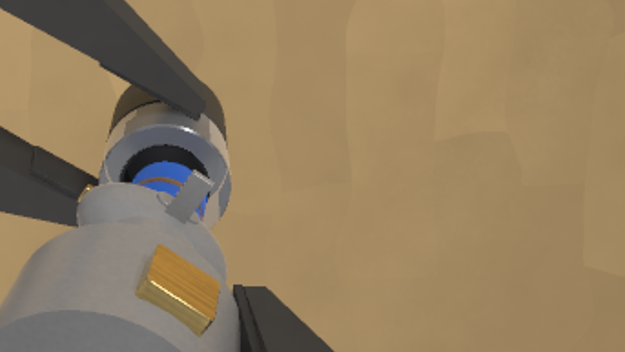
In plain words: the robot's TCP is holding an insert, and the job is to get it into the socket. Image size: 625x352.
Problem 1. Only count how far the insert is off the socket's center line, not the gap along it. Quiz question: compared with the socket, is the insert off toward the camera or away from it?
Toward it
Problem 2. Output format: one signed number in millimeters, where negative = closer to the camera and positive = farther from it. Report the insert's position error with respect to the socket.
-2.2
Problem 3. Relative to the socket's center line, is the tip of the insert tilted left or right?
right
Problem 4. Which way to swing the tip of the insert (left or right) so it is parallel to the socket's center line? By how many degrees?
6.5° left
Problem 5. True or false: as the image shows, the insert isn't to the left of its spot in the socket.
True
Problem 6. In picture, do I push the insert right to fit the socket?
No
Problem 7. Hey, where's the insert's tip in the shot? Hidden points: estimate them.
[168, 196]
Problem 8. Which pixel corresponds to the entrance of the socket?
[164, 187]
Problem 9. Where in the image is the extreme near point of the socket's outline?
[166, 148]
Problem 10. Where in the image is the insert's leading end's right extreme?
[205, 200]
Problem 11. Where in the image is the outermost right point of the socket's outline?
[206, 190]
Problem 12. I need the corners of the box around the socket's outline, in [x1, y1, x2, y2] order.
[122, 148, 206, 225]
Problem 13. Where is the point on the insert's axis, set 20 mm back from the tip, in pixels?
[150, 247]
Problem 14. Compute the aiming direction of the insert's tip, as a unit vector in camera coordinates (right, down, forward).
[0.19, -0.33, 0.92]
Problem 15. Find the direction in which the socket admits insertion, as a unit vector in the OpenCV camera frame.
[0.08, -0.34, 0.94]
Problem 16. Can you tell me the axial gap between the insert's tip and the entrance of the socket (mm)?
8.9
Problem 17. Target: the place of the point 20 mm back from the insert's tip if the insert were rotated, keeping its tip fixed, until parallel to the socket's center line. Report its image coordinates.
[165, 249]
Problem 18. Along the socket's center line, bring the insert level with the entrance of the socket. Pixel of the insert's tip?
[169, 176]
